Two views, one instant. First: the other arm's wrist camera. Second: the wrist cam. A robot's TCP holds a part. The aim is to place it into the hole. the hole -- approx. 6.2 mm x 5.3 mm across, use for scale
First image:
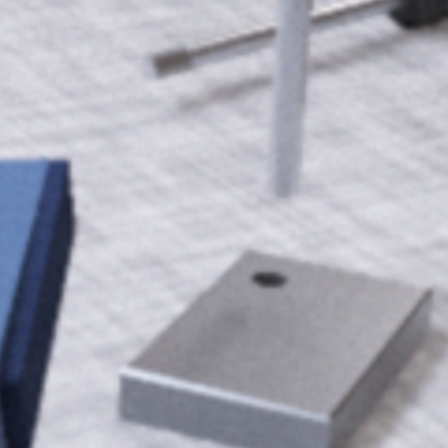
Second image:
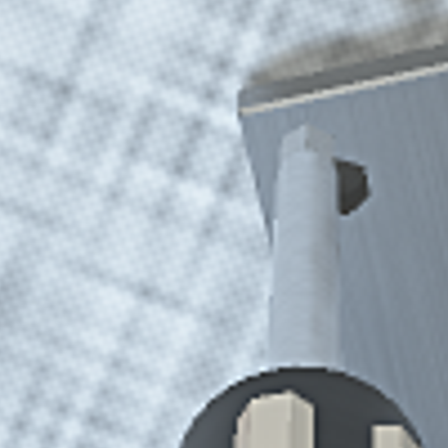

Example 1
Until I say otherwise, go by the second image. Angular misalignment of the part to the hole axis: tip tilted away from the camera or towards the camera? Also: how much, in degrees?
away, 1°

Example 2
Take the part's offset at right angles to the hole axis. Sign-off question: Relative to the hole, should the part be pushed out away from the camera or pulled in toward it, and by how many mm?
Out away from the camera, 7.1 mm

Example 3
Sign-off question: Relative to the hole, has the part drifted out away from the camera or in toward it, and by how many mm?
In toward the camera, 7.1 mm
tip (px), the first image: (282, 193)
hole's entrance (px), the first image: (269, 279)
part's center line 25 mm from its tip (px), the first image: (292, 45)
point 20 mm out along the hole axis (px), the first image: (276, 163)
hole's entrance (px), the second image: (340, 186)
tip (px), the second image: (308, 150)
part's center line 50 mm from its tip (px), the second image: (304, 327)
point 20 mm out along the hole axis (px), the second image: (342, 251)
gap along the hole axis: 11.7 mm
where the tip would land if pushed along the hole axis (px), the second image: (308, 116)
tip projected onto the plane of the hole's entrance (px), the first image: (278, 259)
